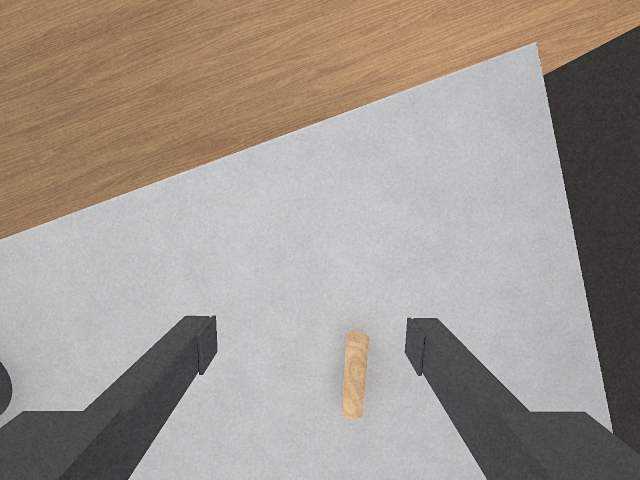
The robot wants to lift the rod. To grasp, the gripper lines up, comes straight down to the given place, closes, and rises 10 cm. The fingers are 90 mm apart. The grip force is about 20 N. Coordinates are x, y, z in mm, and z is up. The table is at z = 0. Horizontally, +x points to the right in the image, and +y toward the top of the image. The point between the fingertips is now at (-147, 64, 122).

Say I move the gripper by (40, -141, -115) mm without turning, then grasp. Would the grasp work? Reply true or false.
true

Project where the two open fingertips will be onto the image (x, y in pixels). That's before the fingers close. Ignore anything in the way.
(308, 407) and (399, 407)

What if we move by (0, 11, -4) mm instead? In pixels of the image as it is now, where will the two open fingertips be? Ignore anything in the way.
(218, 308) and (404, 310)

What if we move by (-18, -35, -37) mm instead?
(212, 356) and (354, 356)
